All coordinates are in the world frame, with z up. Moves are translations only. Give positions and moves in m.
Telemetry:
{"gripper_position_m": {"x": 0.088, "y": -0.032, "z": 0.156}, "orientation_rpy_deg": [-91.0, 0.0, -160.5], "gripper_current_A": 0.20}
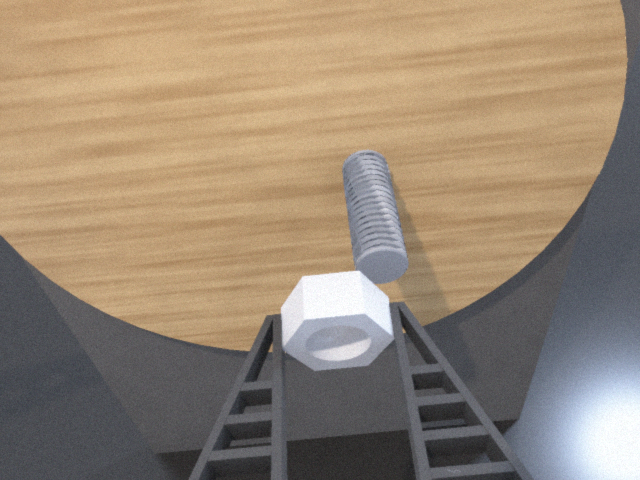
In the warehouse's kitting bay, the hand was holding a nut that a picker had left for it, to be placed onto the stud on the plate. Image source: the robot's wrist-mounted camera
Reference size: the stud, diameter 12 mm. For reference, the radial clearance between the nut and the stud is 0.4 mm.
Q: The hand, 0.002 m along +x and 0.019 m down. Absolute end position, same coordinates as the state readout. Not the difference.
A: {"x": 0.090, "y": -0.032, "z": 0.137}

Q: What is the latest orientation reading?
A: [-91.0, 0.0, -160.5]
